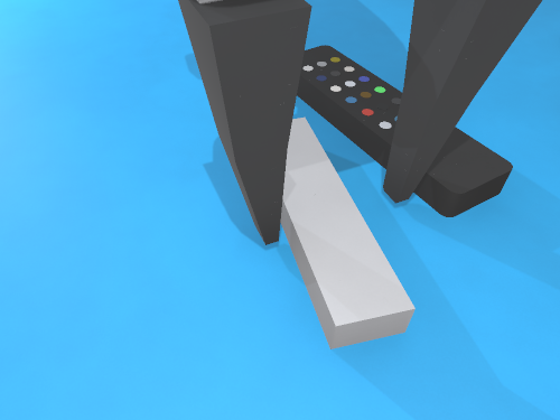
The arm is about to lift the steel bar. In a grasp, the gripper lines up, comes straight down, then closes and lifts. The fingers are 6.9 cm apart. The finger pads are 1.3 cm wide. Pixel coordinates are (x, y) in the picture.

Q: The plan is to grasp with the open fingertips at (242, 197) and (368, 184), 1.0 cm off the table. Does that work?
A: Yes.
